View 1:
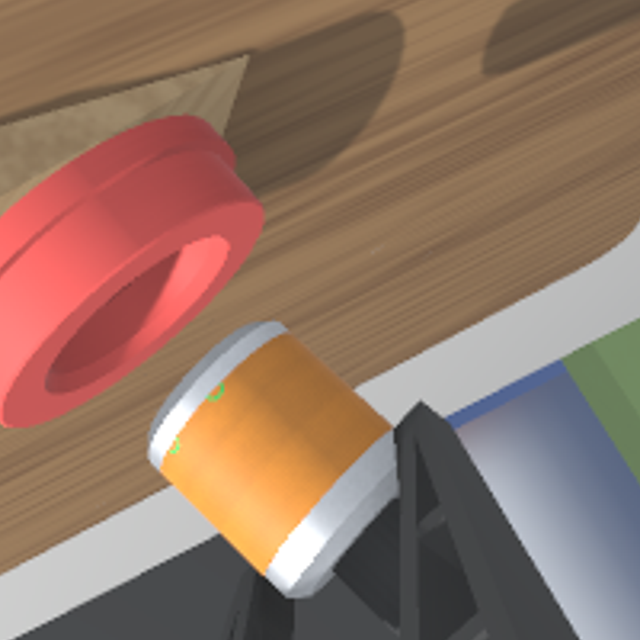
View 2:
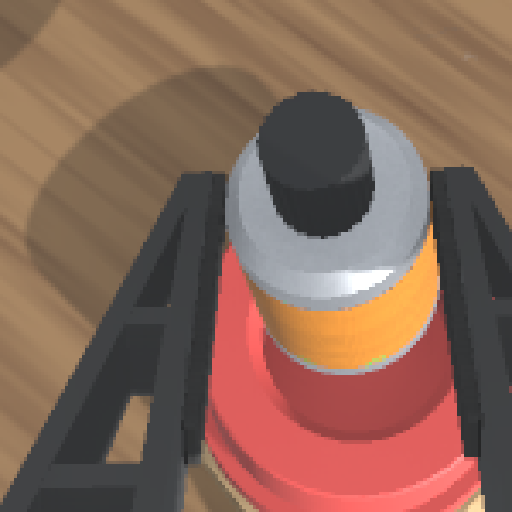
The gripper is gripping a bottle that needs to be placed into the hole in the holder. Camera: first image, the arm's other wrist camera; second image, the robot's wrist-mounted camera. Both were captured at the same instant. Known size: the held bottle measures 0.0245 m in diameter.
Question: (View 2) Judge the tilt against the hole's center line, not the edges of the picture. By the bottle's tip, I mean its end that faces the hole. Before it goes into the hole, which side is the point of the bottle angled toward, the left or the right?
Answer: It's angled toward the right.
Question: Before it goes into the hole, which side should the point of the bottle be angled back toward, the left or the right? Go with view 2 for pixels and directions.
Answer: It should be angled back toward the left.
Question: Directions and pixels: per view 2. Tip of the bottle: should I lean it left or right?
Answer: Left.
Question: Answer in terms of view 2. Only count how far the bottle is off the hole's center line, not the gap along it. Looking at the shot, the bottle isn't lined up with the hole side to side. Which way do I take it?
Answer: Right
